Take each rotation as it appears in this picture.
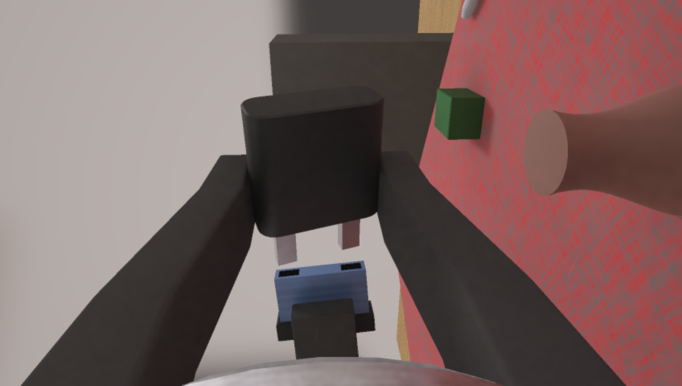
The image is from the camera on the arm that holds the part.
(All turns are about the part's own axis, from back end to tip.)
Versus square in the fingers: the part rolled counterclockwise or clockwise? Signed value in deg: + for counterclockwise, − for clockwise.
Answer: 18
